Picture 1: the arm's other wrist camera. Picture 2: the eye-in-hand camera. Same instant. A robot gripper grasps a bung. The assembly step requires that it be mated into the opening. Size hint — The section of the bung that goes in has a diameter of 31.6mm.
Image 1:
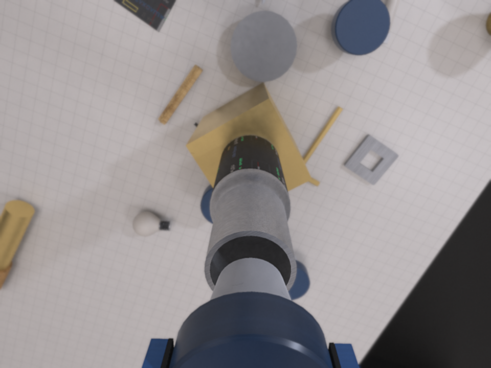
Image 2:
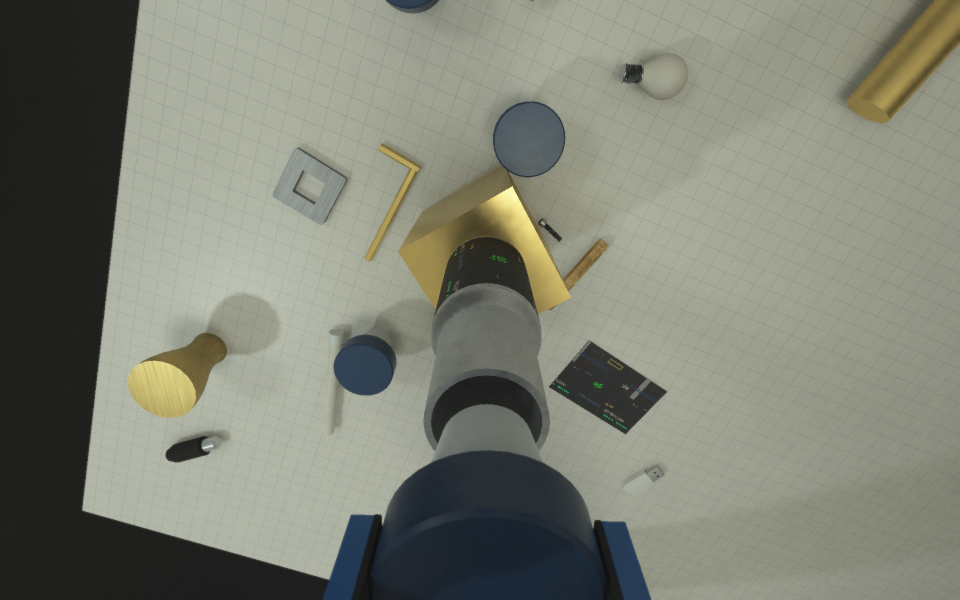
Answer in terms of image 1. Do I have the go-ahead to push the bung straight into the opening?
Yes. It's lined up and straight, so guide it straight in.

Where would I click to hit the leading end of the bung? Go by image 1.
(250, 286)

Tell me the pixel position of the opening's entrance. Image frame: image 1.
(250, 271)

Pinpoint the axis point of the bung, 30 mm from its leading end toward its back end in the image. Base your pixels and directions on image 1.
(250, 351)

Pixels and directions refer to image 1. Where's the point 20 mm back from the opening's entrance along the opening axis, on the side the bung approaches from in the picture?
(250, 306)

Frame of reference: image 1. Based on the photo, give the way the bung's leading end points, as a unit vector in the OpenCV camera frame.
[0.01, -0.38, 0.93]

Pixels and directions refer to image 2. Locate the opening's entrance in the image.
(486, 423)

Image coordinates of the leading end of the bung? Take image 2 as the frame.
(486, 442)

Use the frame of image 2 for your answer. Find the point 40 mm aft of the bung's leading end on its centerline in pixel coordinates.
(487, 574)

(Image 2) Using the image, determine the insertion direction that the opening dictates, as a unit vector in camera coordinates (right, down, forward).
[0.01, -0.38, 0.93]

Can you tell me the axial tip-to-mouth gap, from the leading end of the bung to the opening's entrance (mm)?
8.8 mm

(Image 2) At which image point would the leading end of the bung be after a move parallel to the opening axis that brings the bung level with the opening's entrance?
(486, 423)

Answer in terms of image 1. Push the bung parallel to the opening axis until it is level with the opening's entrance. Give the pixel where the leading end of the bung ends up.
(250, 271)

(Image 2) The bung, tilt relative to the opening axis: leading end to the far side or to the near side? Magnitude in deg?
0°
